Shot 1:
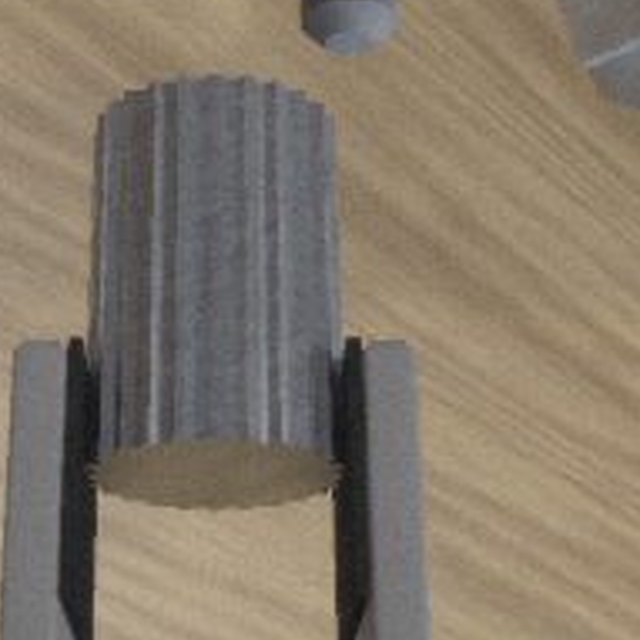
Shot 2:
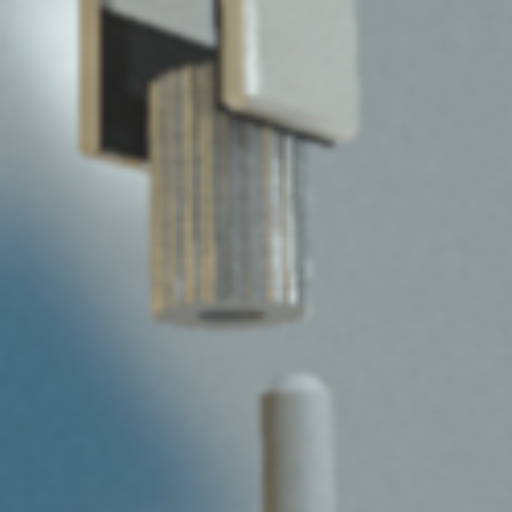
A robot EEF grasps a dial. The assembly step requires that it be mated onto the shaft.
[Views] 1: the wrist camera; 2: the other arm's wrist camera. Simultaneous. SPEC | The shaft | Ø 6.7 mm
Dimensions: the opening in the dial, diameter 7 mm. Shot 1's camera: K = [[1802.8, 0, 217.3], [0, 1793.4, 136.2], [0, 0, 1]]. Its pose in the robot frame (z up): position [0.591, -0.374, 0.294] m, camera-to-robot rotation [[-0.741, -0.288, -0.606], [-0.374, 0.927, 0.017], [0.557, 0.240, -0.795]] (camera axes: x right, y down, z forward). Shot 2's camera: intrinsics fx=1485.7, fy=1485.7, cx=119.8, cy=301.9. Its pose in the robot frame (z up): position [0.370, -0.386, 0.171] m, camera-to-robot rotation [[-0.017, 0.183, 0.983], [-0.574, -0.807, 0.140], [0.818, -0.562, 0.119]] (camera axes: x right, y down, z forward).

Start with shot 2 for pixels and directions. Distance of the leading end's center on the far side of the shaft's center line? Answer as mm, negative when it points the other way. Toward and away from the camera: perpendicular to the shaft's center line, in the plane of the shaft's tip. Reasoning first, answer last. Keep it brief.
Shot 2: leading end at (231, 315), shaft at (295, 378)
Shot 1: leading end at (215, 130), shaft at (349, 43)
Let g be the gap along the axis, d the offset away from shot 2's camera, and s the offset to the right in shot 2
s ≈ -6.1 mm
In shot 2 it looks 6.4 mm out along the axis: 0.99 g - 0.15 d = 6.4
In shot 1 it looks -9.2 mm across the axis (right is positive): -0.59 d + 0.8 s = -9.2
Solving: g = 7.6 mm, d = 7.3 mm
So: 7.3

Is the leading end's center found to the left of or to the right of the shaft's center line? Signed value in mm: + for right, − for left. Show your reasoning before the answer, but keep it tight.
Leading end at (231, 315), shaft at (295, 378)
Gap along the axis ≈ 7.5 mm
Pushed straight on, it lands at (232, 390)
Its miss has a component of 63.3 px left
Scale that way ≈ 10.35 px/mm
Offset = 63.3 / 10.35 = 6.1 mm
So: -6.1

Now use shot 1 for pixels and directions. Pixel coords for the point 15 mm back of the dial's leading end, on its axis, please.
(215, 340)

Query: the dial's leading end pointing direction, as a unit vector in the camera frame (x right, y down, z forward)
[0.00, -0.89, 0.45]

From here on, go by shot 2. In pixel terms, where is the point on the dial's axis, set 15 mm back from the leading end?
(228, 172)

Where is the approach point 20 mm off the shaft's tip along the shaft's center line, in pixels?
(290, 174)

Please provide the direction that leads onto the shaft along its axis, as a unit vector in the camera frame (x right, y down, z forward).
[0.00, 0.98, -0.20]

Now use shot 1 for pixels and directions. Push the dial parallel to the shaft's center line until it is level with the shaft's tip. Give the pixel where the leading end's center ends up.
(215, 33)

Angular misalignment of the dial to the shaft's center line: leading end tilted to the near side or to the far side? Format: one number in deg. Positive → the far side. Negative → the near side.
0
